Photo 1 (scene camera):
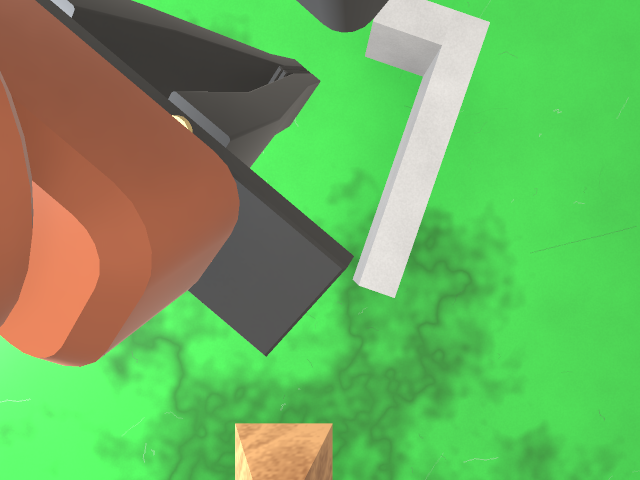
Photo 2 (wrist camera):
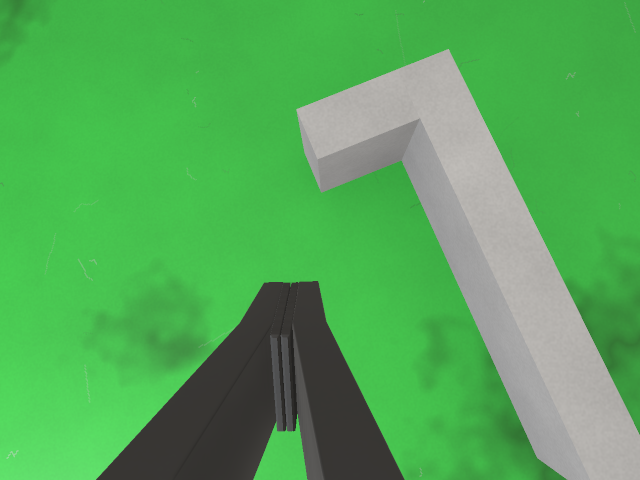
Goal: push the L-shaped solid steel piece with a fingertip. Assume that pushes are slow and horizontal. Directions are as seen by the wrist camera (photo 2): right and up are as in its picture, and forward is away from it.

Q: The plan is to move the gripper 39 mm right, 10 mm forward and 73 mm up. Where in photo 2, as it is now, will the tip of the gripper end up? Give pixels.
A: [444, 37]

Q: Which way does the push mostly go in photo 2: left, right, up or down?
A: up

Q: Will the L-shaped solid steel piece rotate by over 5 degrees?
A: Yes

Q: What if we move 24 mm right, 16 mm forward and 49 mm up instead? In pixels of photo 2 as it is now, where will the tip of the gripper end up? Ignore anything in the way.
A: [382, 134]

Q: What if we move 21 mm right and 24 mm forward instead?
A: [369, 307]
